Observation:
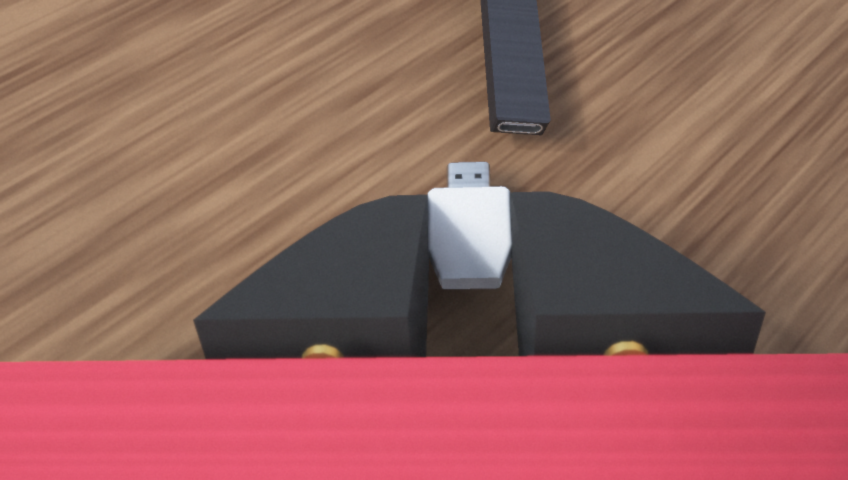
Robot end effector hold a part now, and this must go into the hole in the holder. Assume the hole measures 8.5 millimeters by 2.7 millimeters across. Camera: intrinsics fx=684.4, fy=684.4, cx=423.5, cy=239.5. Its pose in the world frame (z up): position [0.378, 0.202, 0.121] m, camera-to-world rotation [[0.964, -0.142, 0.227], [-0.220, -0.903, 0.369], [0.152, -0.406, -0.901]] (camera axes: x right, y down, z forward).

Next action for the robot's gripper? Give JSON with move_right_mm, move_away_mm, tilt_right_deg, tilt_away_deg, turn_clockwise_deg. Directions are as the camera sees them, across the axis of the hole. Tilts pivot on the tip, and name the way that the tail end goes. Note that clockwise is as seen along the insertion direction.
{"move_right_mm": 10.7, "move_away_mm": 3.4, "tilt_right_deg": 2, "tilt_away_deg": 2, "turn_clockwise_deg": 13}
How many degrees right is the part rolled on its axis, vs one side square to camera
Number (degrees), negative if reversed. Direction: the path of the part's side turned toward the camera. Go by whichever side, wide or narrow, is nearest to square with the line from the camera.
0
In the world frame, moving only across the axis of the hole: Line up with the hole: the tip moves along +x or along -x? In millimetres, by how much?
10.9 mm +x
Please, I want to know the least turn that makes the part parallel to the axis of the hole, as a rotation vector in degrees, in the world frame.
[2, 0, 2]
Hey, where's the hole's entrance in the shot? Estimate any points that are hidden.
(520, 127)
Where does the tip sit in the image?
(468, 164)
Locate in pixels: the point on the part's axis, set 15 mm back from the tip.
(469, 234)
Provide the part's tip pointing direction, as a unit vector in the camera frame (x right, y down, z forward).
[0.01, -0.90, 0.44]
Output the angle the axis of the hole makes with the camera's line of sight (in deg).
57
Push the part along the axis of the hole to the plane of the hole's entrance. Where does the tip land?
(465, 123)
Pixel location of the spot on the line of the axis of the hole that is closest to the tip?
(524, 168)
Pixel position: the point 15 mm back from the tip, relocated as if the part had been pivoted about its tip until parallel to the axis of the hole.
(472, 236)
